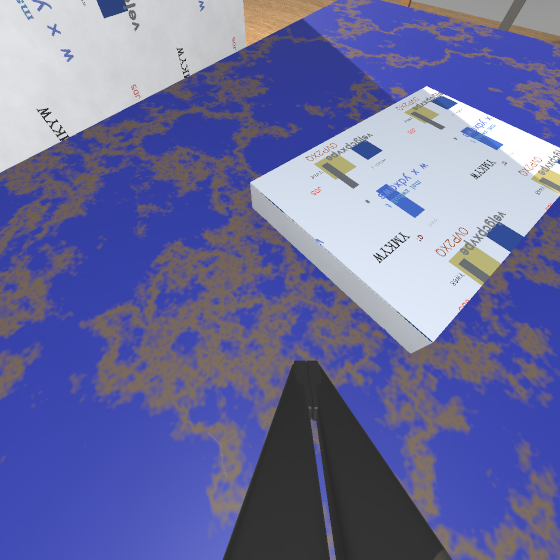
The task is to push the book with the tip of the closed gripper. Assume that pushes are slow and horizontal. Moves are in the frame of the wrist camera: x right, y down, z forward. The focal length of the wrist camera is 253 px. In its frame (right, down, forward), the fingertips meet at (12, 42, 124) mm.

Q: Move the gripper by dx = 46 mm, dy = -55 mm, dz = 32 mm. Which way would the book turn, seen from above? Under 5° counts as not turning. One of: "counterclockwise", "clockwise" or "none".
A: none
